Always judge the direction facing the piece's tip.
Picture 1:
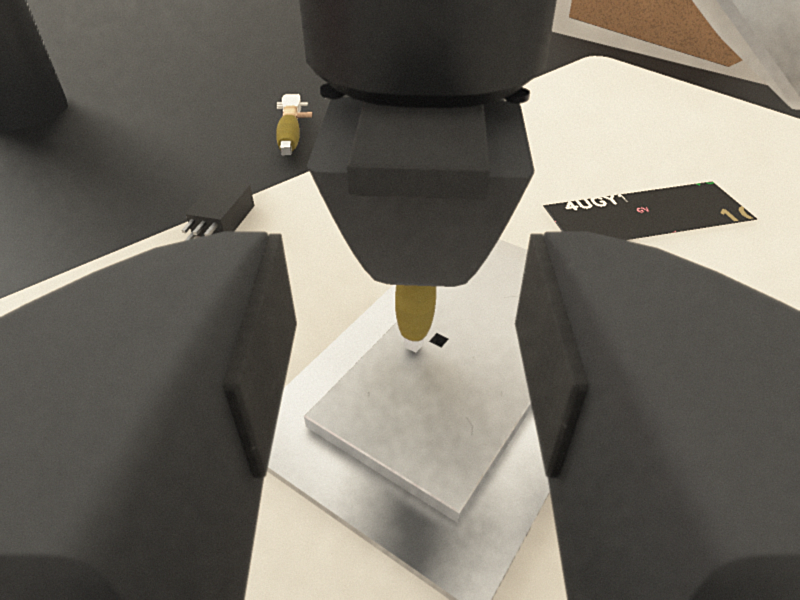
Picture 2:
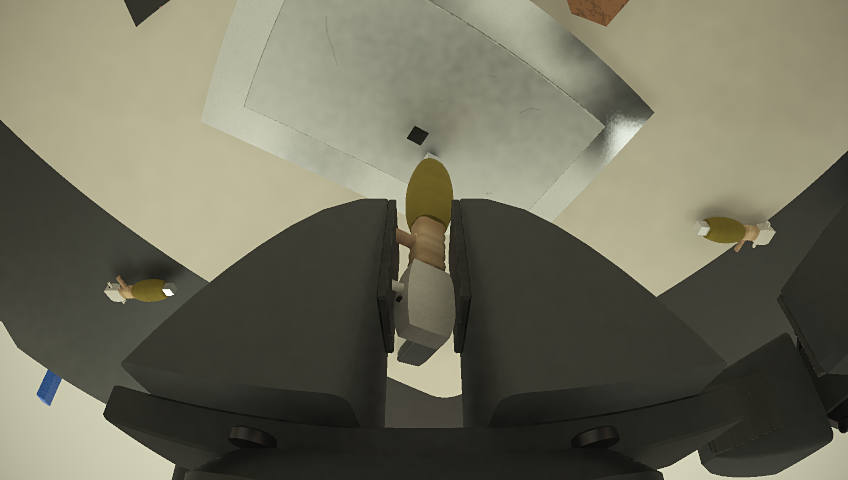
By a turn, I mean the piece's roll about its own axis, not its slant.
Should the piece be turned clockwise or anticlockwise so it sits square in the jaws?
clockwise
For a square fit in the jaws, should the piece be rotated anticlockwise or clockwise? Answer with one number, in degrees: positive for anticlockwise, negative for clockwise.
-30
